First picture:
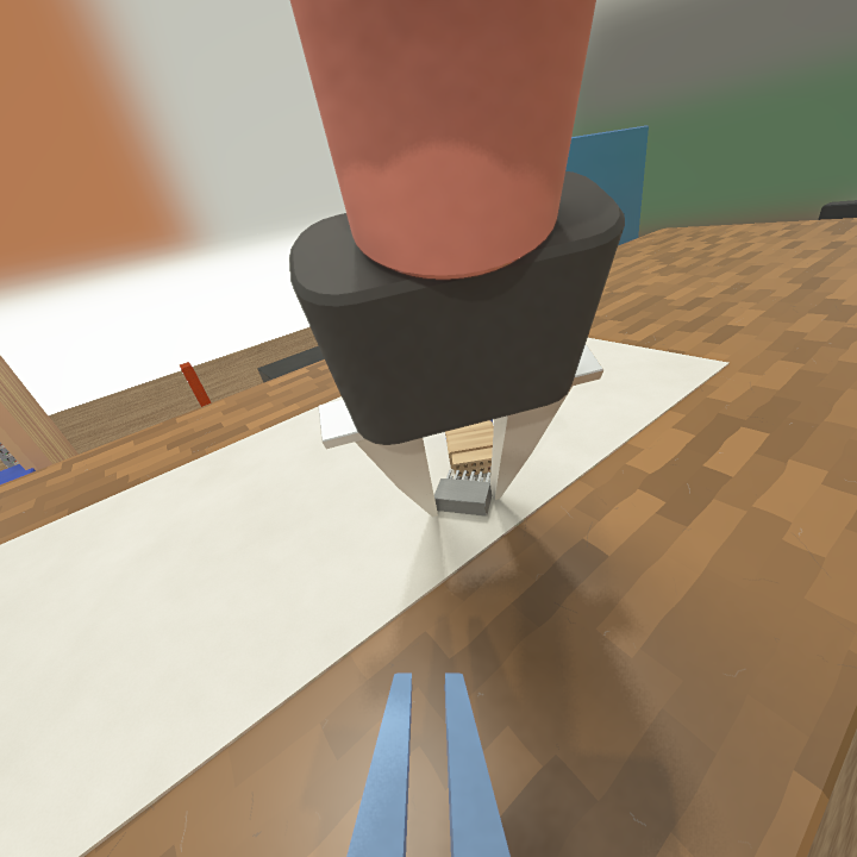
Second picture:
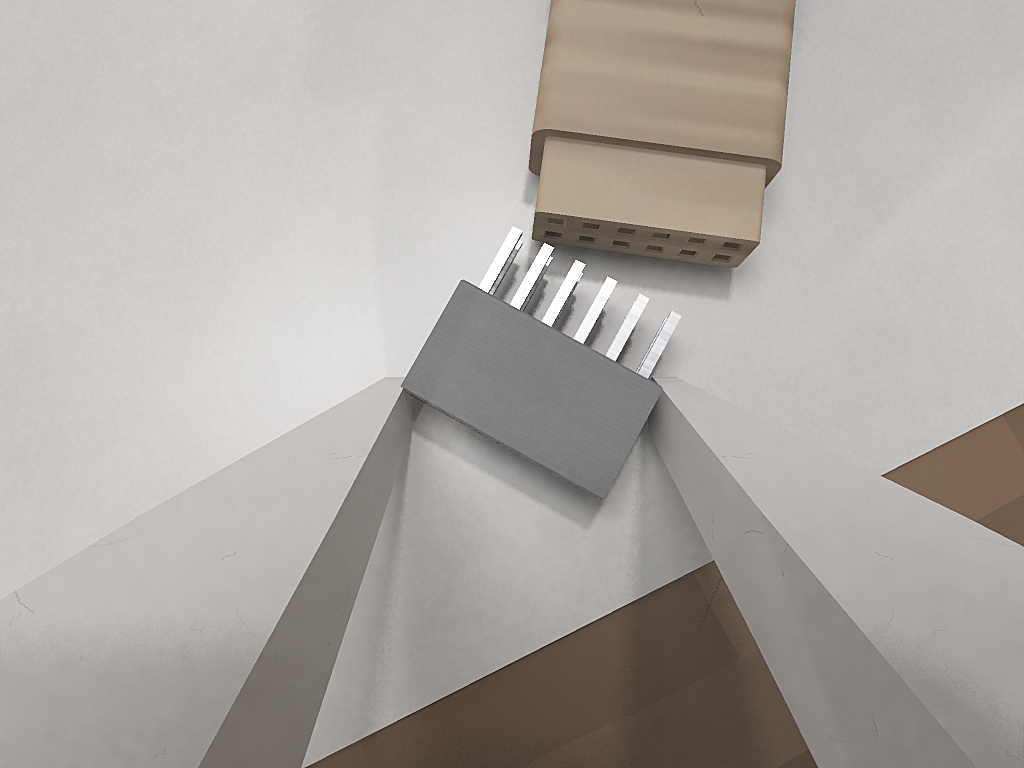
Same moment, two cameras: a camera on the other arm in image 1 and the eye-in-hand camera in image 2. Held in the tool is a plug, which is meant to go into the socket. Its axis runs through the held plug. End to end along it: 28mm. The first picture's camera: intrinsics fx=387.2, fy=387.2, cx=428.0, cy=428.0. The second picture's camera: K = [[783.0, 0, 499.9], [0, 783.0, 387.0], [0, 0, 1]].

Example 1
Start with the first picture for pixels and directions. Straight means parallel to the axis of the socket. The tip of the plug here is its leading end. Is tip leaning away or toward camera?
toward
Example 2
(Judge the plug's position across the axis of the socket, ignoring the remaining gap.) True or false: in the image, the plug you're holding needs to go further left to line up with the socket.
False
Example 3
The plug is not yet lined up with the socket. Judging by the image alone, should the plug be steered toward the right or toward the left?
Toward the right
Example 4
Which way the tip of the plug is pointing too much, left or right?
It points too much to the right.
